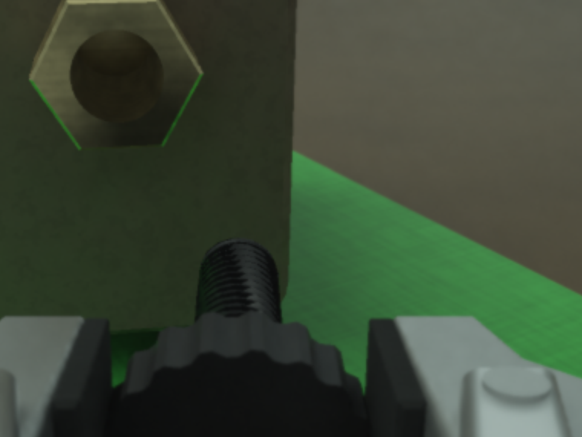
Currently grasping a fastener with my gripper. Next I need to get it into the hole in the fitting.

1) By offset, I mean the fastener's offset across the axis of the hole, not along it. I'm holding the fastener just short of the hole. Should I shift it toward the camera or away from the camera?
I should shift it toward the camera.

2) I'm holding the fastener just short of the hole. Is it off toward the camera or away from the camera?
It's off away from the camera.

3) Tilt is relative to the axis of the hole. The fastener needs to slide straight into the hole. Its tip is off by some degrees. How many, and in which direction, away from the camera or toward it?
2 degrees, away from the camera.

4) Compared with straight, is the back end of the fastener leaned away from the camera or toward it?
Toward the camera

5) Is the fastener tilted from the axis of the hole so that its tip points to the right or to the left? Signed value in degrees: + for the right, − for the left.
8

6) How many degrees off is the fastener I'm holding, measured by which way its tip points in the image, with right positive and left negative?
8°
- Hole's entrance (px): (117, 77)
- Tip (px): (238, 272)
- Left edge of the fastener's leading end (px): (200, 279)
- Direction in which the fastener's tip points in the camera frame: [0.00, -0.46, 0.89]

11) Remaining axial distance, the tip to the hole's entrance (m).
Unclear when looking along the axis: roughly 0.000 to 0.011 m. A side view would settle it.
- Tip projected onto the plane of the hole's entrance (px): (229, 244)
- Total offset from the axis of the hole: 0.026 m
